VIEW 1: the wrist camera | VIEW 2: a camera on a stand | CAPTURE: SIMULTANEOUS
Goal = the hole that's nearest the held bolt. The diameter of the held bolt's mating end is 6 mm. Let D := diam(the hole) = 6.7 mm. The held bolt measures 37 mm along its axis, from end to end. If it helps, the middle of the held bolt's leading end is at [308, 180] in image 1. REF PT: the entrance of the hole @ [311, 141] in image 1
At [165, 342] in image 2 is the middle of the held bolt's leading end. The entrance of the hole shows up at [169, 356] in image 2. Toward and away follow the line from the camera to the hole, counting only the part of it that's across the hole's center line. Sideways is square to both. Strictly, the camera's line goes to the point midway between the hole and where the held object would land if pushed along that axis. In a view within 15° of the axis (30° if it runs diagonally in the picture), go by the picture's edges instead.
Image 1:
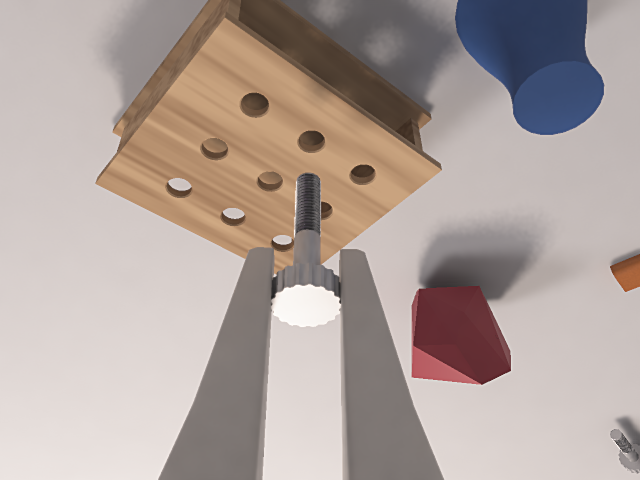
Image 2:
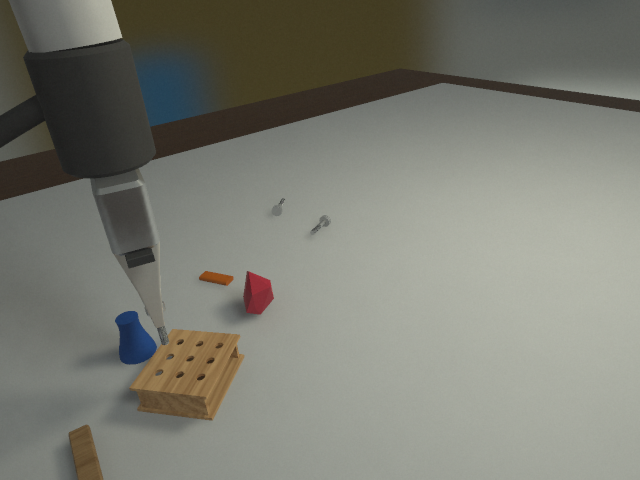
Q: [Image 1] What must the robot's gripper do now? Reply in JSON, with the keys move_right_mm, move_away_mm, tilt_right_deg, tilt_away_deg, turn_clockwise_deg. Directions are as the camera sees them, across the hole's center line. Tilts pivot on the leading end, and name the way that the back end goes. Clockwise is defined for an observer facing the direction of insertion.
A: {"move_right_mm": 0.8, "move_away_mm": -0.1, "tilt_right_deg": 1, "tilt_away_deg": 0, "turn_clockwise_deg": 0}
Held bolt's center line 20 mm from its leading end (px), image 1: [307, 243]
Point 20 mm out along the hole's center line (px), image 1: [311, 196]
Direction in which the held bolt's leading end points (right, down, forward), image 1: [0.00, -0.74, 0.67]
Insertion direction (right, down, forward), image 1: [-0.01, -0.74, 0.67]
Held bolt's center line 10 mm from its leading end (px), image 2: [162, 333]
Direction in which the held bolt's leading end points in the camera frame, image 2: [0.07, 0.87, 0.49]
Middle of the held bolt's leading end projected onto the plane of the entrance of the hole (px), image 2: [169, 356]
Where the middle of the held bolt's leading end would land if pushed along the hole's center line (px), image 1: [308, 142]
